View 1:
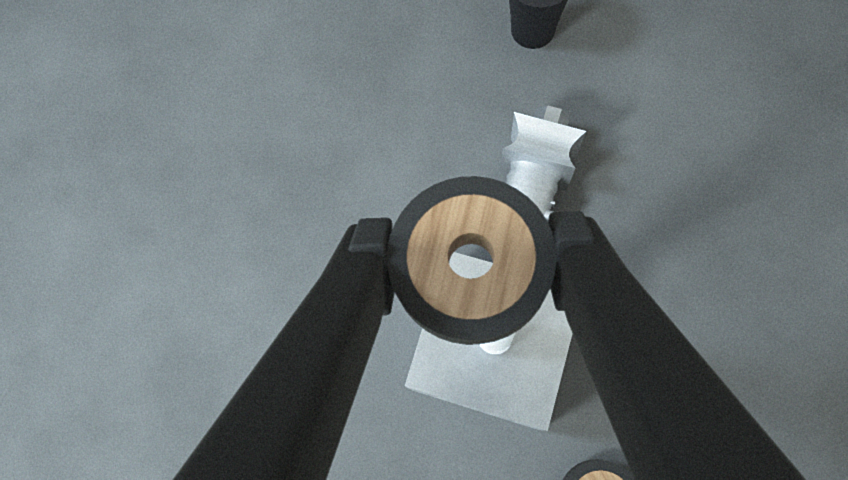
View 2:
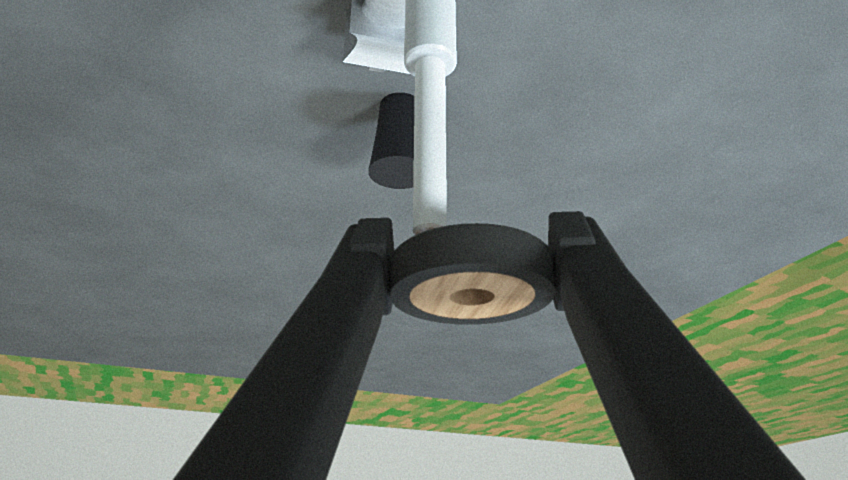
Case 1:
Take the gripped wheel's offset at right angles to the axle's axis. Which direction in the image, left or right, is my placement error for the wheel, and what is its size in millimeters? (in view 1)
Left, 9.0 mm
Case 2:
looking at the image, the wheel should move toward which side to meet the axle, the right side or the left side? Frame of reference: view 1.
the right side
